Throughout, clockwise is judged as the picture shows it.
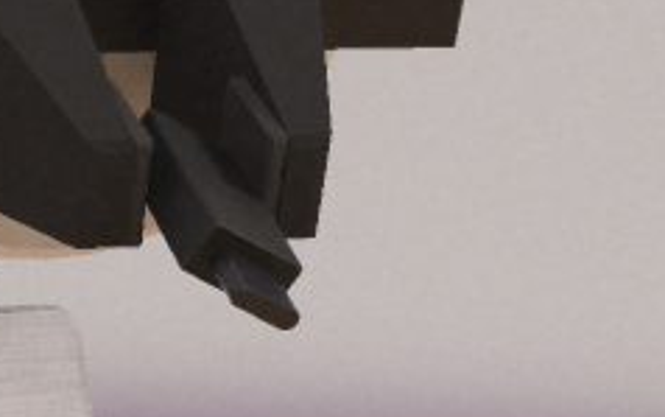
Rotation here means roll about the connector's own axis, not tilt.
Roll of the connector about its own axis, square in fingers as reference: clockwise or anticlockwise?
clockwise
